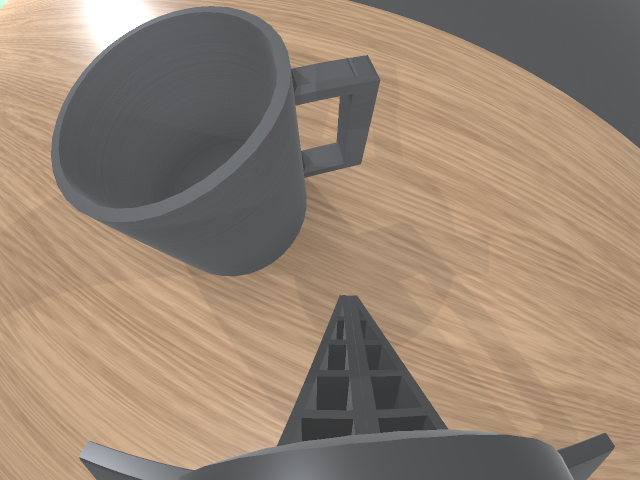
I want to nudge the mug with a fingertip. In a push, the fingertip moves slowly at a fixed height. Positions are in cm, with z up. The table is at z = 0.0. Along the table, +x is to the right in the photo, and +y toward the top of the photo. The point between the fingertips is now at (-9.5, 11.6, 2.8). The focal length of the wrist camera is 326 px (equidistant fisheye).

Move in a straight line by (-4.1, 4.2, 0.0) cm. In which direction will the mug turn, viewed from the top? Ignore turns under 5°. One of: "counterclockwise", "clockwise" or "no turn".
no turn

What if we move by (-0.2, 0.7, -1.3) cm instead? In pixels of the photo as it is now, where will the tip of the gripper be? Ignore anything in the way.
(341, 289)

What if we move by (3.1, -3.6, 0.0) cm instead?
(423, 385)
